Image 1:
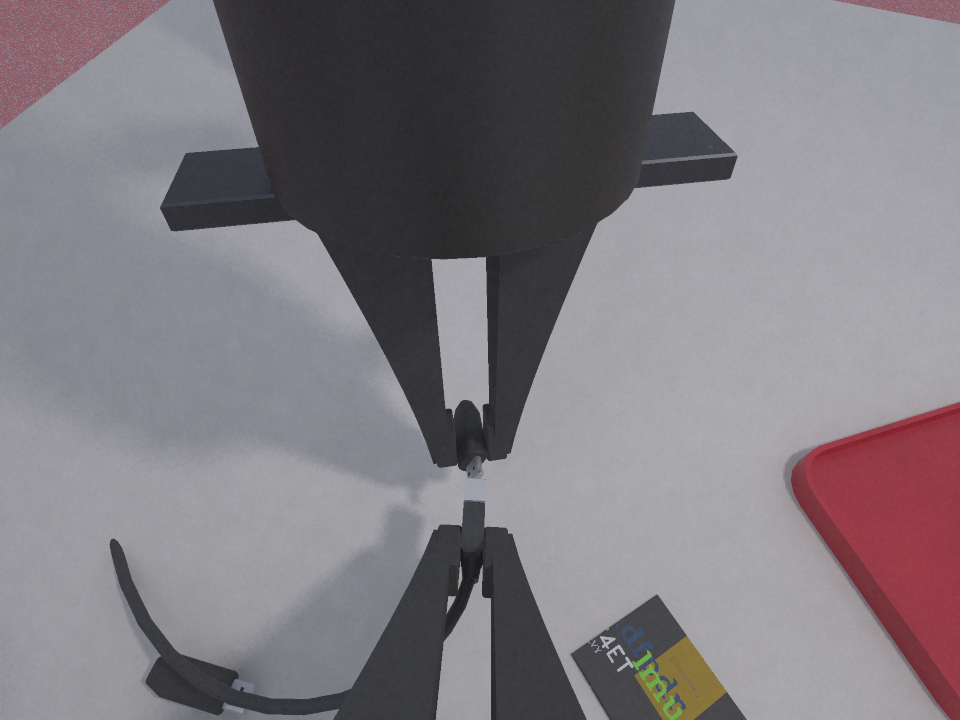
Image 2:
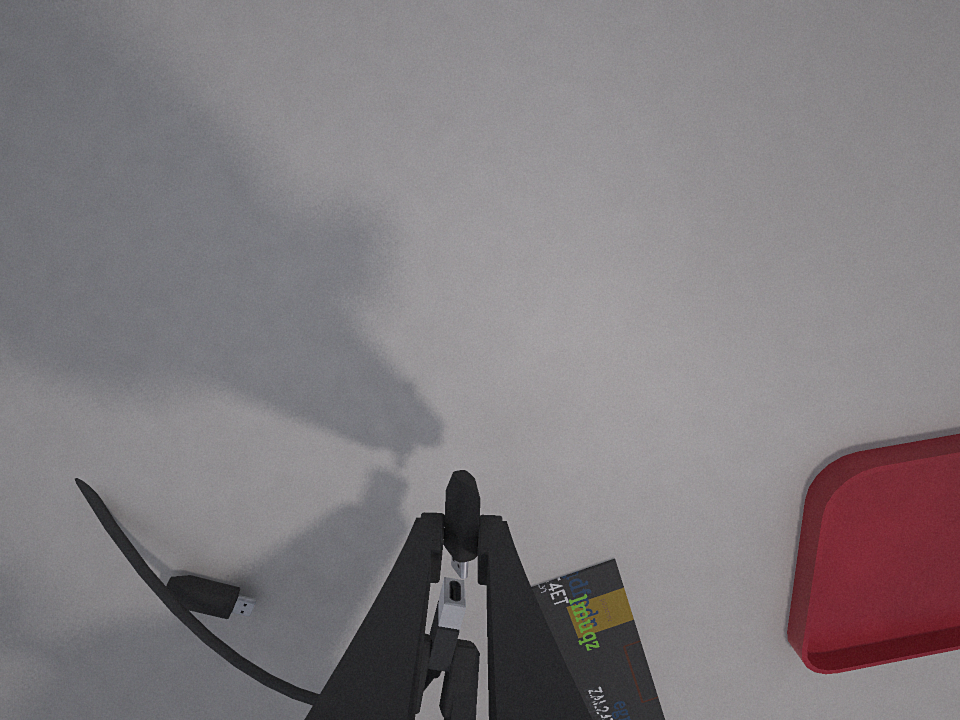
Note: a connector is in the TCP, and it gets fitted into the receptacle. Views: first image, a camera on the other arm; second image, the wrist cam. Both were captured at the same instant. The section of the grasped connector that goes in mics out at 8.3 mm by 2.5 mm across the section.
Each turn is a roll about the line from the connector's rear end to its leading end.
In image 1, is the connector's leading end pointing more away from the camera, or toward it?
Toward

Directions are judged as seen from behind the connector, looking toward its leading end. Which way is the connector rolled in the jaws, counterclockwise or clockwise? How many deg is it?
28° counterclockwise

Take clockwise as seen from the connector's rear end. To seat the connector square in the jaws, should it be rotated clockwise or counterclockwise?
Clockwise
